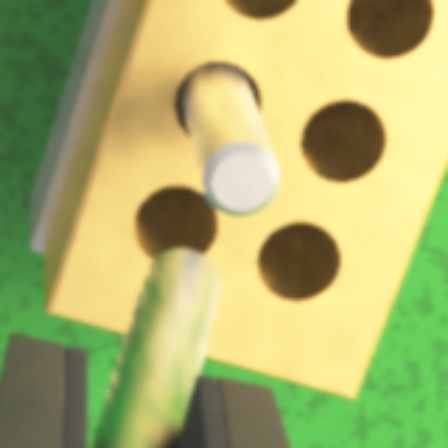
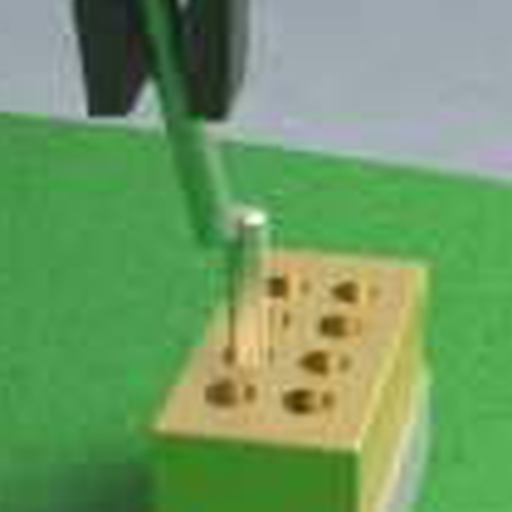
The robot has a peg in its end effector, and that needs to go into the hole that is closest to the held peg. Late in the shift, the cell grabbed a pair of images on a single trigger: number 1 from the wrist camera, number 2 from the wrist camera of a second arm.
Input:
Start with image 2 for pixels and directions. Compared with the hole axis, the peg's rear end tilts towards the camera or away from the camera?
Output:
towards

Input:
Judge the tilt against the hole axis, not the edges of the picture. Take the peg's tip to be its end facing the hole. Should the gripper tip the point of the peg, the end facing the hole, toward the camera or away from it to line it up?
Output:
Toward the camera

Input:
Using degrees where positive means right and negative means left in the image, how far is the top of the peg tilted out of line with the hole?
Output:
-10°

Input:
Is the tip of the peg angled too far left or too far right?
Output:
Too far right

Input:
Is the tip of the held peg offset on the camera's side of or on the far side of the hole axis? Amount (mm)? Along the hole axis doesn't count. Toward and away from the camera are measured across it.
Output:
3.9 mm to the far side

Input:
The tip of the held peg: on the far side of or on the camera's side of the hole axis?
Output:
far side
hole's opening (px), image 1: (176, 225)
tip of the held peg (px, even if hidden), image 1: (183, 279)
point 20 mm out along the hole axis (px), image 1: (187, 284)
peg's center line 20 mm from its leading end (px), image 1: (155, 378)
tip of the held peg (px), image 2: (217, 239)
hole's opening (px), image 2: (228, 393)
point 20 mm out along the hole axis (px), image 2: (225, 297)
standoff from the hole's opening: 29.6 mm
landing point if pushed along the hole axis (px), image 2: (222, 383)
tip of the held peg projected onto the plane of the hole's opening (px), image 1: (167, 192)
